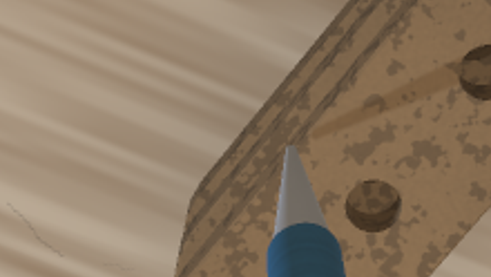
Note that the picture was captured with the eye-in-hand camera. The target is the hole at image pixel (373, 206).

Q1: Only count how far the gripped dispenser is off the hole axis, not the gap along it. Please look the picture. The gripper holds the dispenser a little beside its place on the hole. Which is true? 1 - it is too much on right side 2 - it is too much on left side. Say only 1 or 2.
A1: 2

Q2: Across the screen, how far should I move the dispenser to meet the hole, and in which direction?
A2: 10 mm to the right

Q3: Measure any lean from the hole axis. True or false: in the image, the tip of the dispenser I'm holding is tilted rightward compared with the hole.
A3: False

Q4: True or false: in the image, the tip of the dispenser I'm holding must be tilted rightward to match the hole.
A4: True

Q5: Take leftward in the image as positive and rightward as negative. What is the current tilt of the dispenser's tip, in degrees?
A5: 4°

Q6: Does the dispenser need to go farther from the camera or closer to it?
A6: Farther from the camera, by 9 mm.

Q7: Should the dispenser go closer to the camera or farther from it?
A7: Farther

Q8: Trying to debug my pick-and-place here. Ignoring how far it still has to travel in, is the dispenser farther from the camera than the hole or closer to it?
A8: Closer
